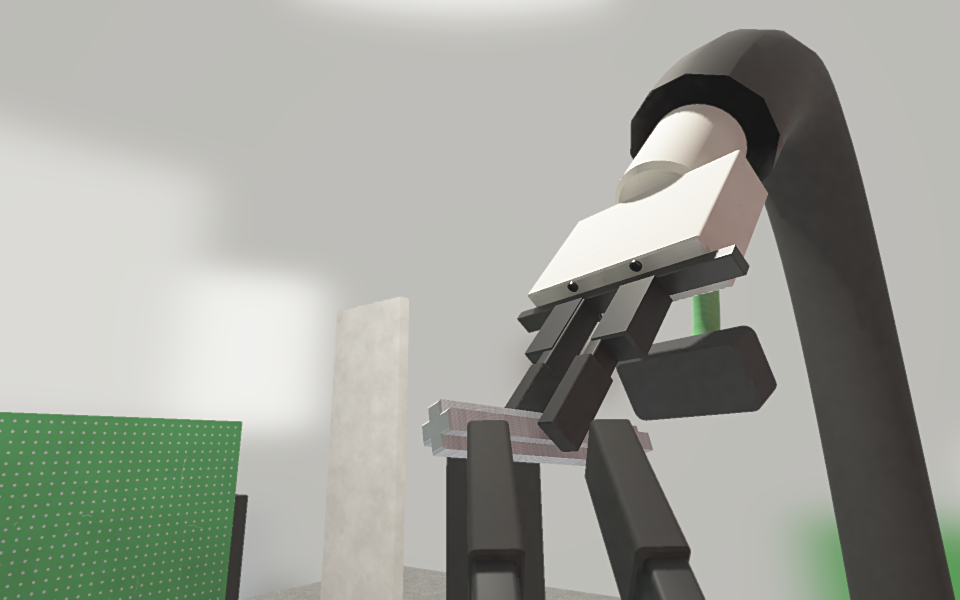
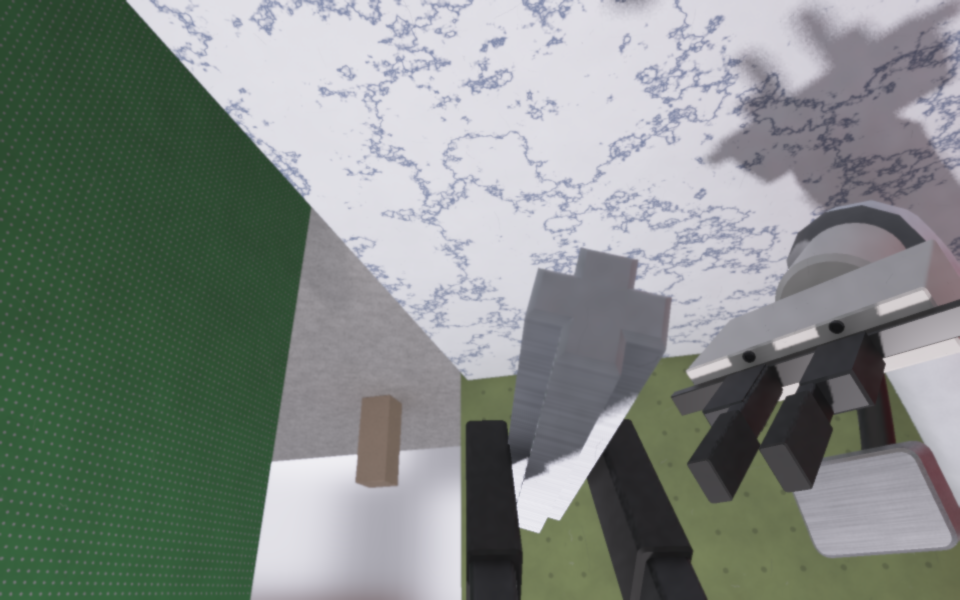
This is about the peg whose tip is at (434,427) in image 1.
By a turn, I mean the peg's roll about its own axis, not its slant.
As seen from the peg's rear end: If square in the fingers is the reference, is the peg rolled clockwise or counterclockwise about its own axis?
clockwise
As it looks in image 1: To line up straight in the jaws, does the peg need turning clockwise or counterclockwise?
clockwise
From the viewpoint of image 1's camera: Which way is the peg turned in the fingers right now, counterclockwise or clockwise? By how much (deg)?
counterclockwise, 17 degrees
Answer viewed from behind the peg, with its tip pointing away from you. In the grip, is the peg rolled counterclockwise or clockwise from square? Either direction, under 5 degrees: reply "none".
clockwise
